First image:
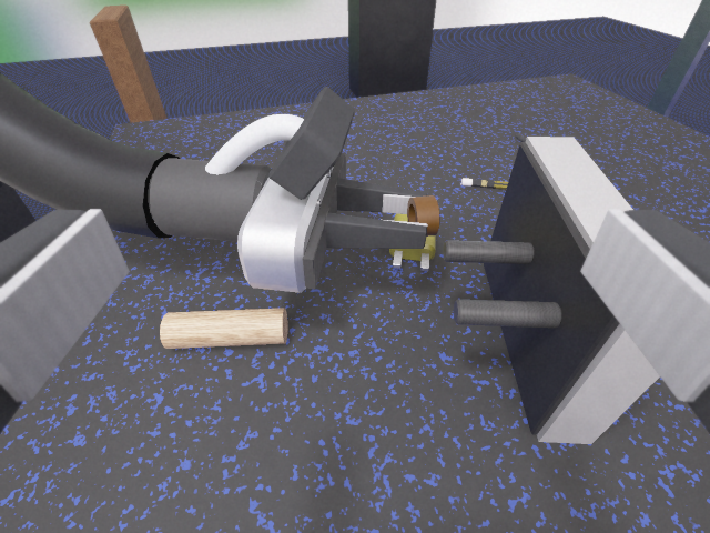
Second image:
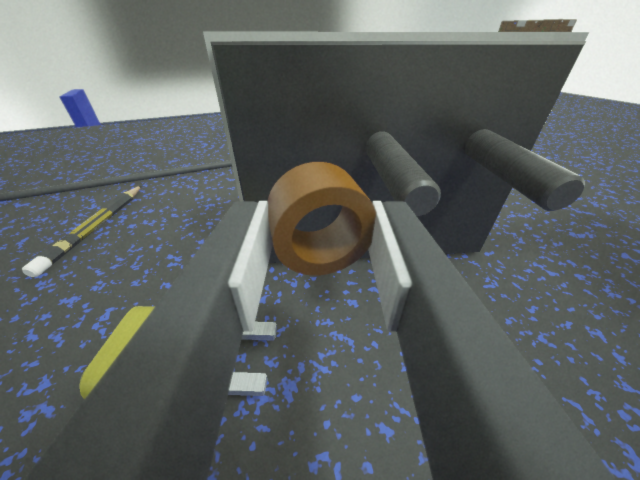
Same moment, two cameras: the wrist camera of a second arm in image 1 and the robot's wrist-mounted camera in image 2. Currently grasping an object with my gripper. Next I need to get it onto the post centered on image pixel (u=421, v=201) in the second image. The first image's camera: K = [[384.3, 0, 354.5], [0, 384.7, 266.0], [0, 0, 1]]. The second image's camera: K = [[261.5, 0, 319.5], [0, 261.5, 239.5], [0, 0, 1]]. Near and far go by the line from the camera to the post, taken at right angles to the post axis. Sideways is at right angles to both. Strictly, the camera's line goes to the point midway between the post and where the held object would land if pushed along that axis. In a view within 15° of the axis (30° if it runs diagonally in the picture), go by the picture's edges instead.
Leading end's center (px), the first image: (433, 215)
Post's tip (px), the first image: (444, 251)
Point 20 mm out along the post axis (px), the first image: (410, 250)
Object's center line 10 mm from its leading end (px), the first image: (418, 216)
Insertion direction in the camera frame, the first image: [1.00, 0.03, -0.04]
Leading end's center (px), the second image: (313, 206)
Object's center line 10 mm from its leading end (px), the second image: (323, 226)
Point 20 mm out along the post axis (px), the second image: (452, 243)
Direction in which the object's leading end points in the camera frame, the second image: [-0.26, -0.60, 0.76]
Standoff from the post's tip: 3.4 mm
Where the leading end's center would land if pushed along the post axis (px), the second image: (312, 200)
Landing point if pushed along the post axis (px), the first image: (438, 215)

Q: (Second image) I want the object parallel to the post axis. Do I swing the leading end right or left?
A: Right

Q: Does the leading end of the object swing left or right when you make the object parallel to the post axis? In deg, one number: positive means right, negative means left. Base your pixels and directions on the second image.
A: 9

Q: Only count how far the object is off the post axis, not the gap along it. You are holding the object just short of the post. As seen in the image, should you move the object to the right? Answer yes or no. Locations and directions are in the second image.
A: Yes

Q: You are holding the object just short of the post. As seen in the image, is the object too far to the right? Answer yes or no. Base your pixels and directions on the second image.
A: No

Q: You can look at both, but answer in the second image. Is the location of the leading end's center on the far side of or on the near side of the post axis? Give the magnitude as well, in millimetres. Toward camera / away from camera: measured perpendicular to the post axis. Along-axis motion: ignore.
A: 16.1 mm to the near side

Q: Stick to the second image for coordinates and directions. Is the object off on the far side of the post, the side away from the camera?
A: No
